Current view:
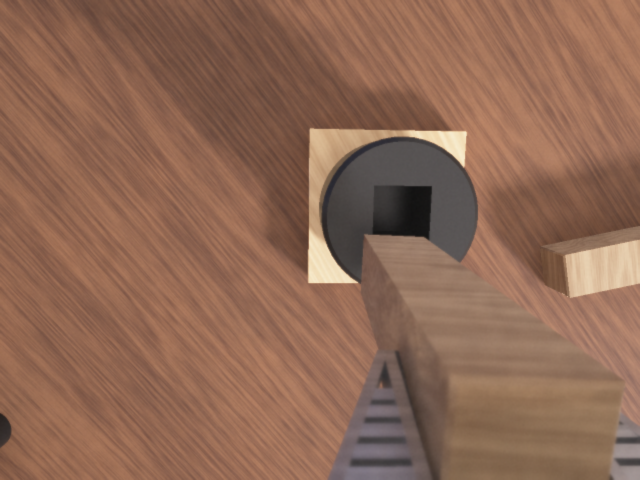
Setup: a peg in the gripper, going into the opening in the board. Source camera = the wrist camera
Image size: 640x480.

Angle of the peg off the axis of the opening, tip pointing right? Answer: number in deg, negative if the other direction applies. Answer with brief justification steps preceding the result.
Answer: Tip at (391, 264)
50 mm back along its center line: (426, 314)
If it were straight, that would be at (434, 314)
The difference has a component of 7.7 px left
At about 4.19 px/mm, that's 7.7 / 4.19 = 1.8 mm
Its tail end leans asin(1.8 / 50) = 2° that way, so its tip points right
Answer: 2
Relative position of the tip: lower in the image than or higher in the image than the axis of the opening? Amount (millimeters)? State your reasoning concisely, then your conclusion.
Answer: Tip at (391, 264), opening at (401, 214)
Gap along the axis ≈ 15.3 mm
Pushed straight in, it lands at (383, 255)
Its miss has a component of 40.3 px toward the bottom of the picture
Scale that way ≈ 2.58 px/mm
Offset = 40.3 / 2.58 = 15.6 mm
Answer: lower, 15.6 mm
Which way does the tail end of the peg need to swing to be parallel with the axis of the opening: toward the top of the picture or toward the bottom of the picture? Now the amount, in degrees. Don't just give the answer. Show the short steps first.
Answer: Tip at (391, 264)
50 mm back along its center line: (426, 314)
If it were straight, that would be at (434, 314)
The difference has a component of 0.3 px toward the top of the picture
At about 4.07 px/mm, that's 0.3 / 4.07 = 0.1 mm
Its tail end leans asin(0.1 / 50) = 0° that way
Answer: 0°
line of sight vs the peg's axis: 16°
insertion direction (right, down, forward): [-0.05, -0.16, 0.99]
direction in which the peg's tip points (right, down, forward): [-0.01, -0.16, 0.99]
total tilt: 2°
